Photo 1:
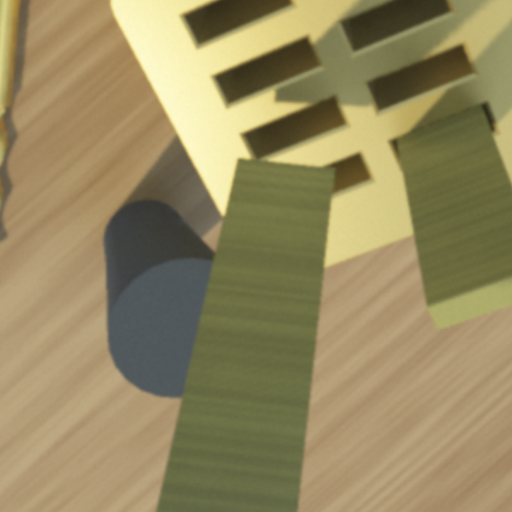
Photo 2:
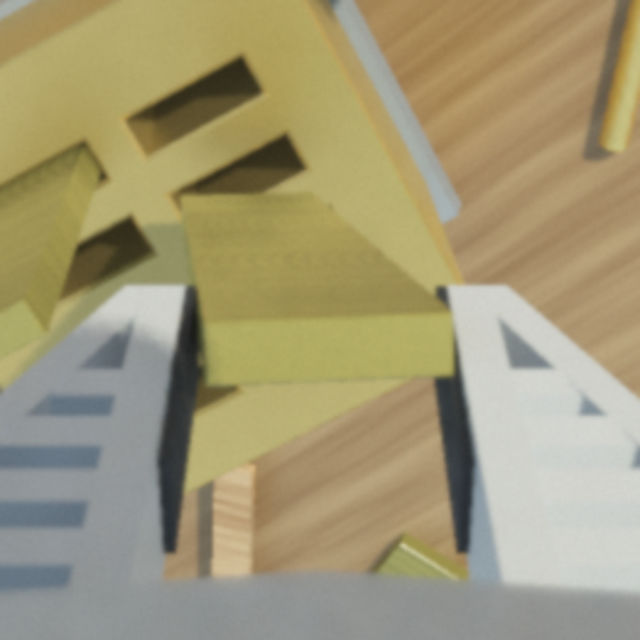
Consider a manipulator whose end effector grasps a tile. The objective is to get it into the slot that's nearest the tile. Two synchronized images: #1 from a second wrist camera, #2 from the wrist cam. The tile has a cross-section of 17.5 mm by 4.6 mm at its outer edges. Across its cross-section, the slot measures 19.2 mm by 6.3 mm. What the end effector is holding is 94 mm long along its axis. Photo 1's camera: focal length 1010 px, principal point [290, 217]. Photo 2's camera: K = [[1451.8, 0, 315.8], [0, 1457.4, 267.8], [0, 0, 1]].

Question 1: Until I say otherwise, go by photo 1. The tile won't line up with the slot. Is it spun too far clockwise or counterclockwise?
It's spun 28° too far clockwise.

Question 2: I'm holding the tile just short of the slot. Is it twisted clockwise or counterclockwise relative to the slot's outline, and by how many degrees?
Clockwise, 28 degrees.

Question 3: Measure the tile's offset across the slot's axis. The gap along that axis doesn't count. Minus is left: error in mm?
-1.4 mm

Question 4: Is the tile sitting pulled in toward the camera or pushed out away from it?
Pushed out away from the camera, 1.2 mm.

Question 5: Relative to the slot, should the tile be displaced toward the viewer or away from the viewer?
Toward the viewer

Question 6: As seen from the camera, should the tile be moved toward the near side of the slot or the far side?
near

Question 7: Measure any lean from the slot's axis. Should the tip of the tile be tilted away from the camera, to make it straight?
Yes

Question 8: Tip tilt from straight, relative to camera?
12° toward the camera.

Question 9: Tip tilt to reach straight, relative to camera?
12° away from the camera.

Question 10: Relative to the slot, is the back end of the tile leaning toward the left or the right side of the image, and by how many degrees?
Toward the left side, 4 degrees

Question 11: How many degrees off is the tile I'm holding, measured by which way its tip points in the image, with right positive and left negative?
4°
